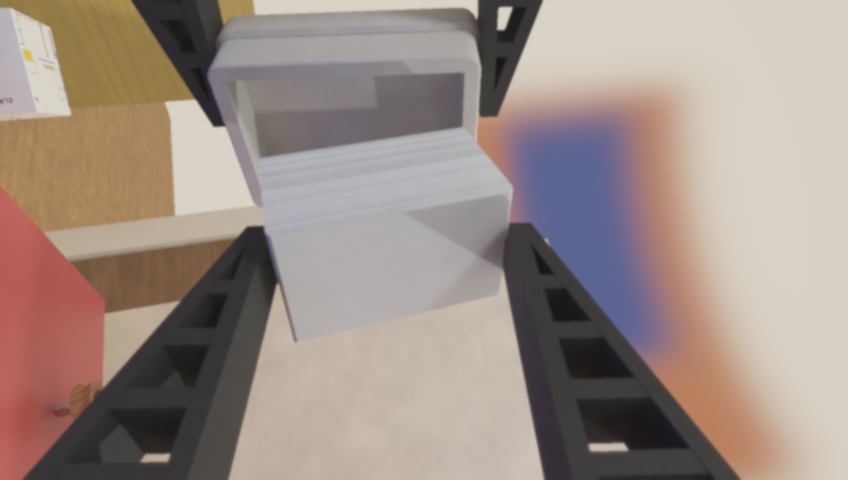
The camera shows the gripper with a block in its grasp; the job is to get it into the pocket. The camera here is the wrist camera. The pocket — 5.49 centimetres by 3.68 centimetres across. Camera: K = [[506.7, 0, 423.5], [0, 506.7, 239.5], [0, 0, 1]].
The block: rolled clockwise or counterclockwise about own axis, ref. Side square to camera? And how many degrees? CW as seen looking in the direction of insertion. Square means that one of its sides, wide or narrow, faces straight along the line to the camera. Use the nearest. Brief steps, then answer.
Across its leading end, its midline runs from [274, 211] to [457, 179]
Square to the camera, that would run from [281, 229] to [455, 160]
So it's rolled about 14° clockwise
So: clockwise, 14°
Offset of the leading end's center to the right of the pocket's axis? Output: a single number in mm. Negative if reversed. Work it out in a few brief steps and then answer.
Leading end at [369, 194], pocket at [354, 142]
Gap along the axis ≈ 12.5 mm
Pushed straight in, it lands at [371, 162]
Its miss has a component of 18.9 px right
Scale that way ≈ 3.89 px/mm
Offset = 18.9 / 3.89 = 4.9 mm
So: 4.9
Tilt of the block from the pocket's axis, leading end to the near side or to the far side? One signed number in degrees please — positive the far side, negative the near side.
11
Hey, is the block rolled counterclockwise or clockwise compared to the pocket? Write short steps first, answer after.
Across its leading end, its midline runs from [274, 211] to [457, 179]
Matched to the pocket, that would run from [275, 214] to [457, 176]
So it's rolled about 2° clockwise
So: clockwise
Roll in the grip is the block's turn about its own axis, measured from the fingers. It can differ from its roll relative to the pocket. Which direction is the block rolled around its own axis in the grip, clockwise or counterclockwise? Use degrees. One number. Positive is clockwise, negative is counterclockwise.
-1
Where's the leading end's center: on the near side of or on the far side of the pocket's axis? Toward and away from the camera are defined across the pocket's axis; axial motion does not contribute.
far side
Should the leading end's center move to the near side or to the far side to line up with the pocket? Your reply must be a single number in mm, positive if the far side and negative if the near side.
-5.9
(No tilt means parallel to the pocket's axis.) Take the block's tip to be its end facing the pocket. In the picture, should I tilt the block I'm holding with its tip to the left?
No
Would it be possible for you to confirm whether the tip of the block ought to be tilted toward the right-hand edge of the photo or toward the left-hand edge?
It ought to be tilted toward the right-hand edge.
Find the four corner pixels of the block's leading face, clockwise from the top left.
[261, 159], [459, 129], [456, 223], [285, 256]
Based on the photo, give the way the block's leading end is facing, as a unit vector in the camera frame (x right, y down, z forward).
[-0.29, -0.59, 0.75]
